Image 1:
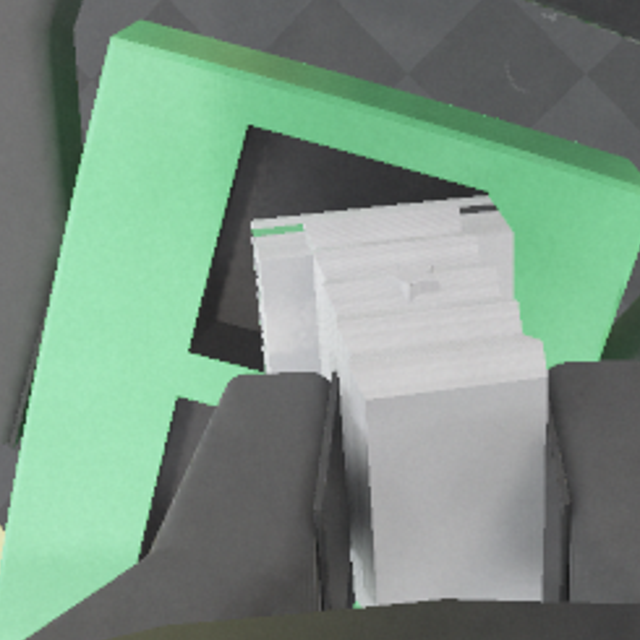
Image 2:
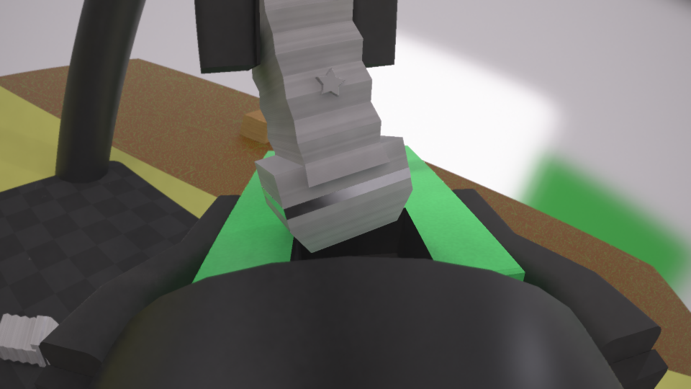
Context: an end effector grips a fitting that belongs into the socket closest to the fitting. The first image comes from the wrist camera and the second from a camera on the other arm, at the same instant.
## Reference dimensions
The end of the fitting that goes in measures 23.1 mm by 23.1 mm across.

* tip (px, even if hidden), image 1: [366, 290]
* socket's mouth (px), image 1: [335, 273]
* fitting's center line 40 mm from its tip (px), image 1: [450, 505]
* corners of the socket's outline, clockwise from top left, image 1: [247, 124], [489, 192], [417, 413], [187, 352]
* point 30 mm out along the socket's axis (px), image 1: [327, 375]
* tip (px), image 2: [338, 224]
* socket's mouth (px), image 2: [356, 235]
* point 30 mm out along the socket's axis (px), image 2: [353, 84]
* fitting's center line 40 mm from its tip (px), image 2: [290, 25]
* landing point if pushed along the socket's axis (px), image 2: [339, 235]
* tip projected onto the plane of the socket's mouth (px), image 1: [366, 283]

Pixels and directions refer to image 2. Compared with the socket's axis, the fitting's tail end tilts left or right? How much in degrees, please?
left, 11.2°

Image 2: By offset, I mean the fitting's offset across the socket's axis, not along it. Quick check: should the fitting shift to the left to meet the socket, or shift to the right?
It should shift to the right.

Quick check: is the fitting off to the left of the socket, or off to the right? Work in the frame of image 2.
It's off to the left.

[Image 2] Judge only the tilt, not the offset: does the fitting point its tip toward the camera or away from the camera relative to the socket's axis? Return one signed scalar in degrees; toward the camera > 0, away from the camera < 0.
4.2

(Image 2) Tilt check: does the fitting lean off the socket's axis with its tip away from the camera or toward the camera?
toward

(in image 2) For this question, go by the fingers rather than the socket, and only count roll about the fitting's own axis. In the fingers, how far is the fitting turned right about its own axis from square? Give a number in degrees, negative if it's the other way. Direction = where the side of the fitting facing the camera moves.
-0.5

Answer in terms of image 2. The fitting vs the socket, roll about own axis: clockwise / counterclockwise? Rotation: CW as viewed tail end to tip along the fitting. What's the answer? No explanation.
counterclockwise

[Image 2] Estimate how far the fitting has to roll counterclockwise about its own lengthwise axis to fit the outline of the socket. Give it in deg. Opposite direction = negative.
-19.6

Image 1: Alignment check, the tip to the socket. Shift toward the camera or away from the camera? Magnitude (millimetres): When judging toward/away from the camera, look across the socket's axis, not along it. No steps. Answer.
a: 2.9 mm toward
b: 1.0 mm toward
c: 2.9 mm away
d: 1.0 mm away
b

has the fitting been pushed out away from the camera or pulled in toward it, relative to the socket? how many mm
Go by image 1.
pushed out away from the camera, 1.0 mm
